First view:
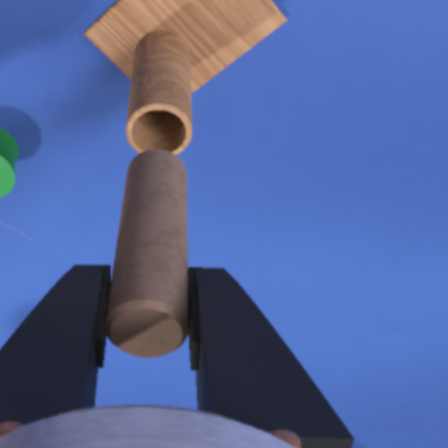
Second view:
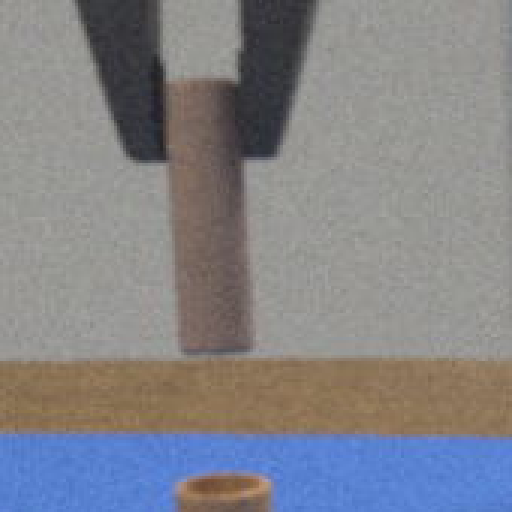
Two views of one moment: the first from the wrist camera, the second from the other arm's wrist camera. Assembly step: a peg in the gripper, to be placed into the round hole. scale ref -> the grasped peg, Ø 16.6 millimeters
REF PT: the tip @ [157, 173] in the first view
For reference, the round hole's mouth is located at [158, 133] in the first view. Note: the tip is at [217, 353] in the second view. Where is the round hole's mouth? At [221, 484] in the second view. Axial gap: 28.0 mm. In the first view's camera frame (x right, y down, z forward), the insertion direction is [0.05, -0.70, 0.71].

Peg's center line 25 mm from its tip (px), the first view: [153, 227]
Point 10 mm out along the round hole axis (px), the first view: [158, 152]
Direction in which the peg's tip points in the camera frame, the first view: [0.06, -0.61, 0.79]
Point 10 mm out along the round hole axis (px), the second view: [219, 440]
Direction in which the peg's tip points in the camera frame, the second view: [0.07, 0.98, 0.19]
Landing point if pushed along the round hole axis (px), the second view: [224, 476]
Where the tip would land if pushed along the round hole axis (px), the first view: [159, 116]
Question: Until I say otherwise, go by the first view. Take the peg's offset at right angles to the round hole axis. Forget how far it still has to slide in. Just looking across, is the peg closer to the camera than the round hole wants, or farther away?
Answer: closer
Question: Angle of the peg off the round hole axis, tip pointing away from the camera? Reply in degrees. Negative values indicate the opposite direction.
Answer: 7
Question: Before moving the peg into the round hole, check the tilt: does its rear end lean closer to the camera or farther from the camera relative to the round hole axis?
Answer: Closer
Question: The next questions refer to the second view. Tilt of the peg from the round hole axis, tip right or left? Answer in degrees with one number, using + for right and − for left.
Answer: 0
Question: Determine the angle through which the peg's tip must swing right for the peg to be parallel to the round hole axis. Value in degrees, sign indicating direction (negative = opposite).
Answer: 0
